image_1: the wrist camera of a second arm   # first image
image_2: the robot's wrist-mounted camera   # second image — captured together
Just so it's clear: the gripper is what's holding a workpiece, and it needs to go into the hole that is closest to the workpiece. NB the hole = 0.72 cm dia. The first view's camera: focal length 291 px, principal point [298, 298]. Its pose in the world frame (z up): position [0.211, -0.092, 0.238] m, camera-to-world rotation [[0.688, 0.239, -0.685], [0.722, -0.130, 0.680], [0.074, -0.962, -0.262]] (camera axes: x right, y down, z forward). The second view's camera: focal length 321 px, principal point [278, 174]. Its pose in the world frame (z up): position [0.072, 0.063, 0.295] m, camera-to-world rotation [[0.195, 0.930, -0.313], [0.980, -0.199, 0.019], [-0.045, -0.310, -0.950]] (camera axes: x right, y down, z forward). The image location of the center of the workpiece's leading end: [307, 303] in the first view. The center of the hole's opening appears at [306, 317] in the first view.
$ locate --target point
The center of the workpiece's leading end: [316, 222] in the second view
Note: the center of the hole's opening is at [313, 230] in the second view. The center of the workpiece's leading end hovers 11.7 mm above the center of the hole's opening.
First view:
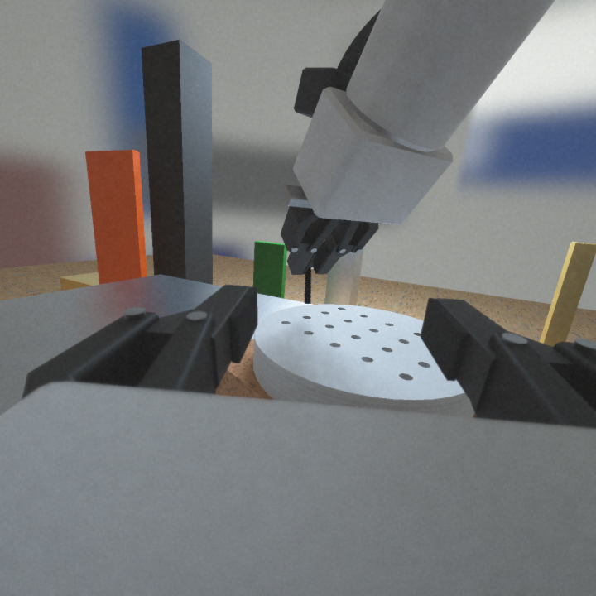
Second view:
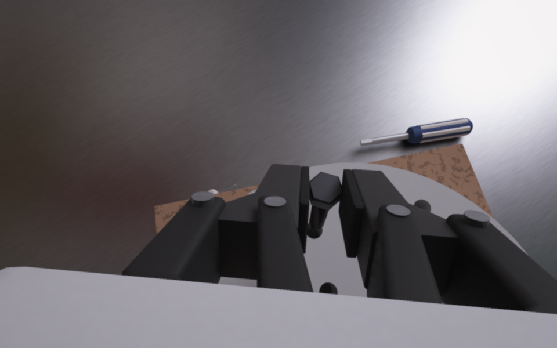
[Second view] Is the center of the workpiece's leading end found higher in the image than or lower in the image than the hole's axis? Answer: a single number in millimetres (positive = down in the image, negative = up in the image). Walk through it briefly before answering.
Tip at [316, 222], hole at [313, 230]
Gap along the axis ≈ 11.7 mm
Pushed straight in, it lands at [314, 227]
Its miss has a component of 3.0 px up in the image
Scale that way ≈ 2.4 px/mm
Offset = 3.0 / 2.4 = 1.2 mm
Answer: -1.2
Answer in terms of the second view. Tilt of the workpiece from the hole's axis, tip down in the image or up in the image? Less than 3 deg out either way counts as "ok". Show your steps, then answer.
Tip at [316, 222]
30 mm back along its center line: [324, 193]
If it were straight, that would be at [323, 205]
The difference has a component of 12.3 px up in the image
At about 3.29 px/mm, that's 12.3 / 3.29 = 3.7 mm
Its top leans asin(3.7 / 30) = 7° that way, so its tip points down in the image
Answer: Down
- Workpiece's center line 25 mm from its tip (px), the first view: [308, 273]
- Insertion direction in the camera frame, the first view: [-0.07, 0.96, 0.26]
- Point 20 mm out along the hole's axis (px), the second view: [317, 222]
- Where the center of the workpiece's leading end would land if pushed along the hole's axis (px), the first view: [306, 316]
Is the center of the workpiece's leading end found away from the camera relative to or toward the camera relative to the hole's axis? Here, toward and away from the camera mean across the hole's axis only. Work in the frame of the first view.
Away
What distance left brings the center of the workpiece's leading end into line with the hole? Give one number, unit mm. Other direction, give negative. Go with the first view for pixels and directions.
-0.4
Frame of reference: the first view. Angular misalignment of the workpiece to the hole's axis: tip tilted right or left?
Right
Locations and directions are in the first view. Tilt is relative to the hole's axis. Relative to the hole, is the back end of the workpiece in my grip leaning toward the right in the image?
No
